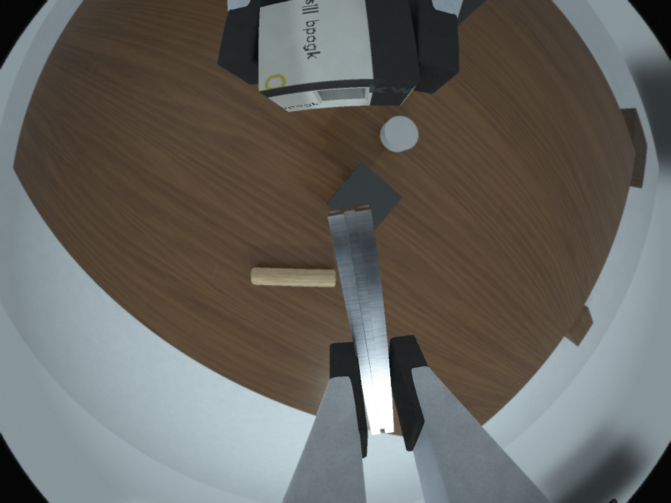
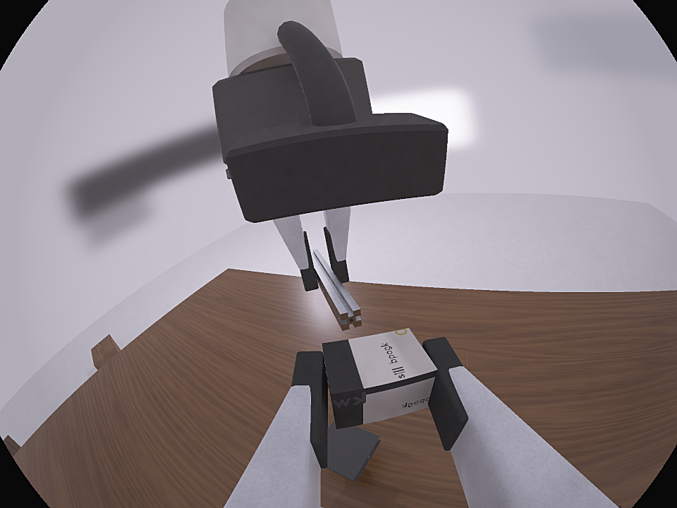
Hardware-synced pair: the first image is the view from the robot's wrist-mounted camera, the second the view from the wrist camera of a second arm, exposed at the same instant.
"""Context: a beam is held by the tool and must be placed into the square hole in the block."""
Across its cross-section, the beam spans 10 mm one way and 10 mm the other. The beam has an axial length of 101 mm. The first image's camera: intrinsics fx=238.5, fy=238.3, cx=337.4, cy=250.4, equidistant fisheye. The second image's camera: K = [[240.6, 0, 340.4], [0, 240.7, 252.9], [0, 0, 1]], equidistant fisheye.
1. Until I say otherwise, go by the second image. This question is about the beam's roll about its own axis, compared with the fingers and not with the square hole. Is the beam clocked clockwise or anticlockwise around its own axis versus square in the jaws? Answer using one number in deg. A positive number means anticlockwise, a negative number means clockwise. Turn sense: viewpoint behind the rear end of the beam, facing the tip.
4
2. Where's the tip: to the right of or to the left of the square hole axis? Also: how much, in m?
Left, 0.0006 m
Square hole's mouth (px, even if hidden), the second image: (365, 354)
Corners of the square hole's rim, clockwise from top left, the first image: (316, 92), (366, 88), (364, 101), (322, 103)
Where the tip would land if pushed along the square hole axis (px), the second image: (365, 358)
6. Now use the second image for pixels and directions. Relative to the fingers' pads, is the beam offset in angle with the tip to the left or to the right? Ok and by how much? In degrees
Right, 6 degrees
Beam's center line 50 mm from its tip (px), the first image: (372, 356)
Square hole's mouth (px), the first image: (342, 96)
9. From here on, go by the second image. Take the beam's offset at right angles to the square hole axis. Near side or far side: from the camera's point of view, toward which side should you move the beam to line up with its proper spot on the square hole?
Near side
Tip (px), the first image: (349, 209)
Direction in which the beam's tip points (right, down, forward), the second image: [0.29, 0.29, -0.91]
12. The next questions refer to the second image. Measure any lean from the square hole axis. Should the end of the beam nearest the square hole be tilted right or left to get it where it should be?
left
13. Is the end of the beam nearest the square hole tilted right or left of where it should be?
right
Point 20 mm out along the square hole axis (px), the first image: (347, 179)
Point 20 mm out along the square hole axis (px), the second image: (354, 325)
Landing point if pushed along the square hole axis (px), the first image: (343, 99)
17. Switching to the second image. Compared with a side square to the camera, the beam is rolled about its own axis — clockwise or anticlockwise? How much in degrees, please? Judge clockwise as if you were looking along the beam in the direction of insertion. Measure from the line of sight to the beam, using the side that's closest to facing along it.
Anticlockwise, 21 degrees
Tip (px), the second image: (351, 320)
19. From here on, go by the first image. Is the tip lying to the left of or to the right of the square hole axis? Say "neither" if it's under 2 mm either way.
neither
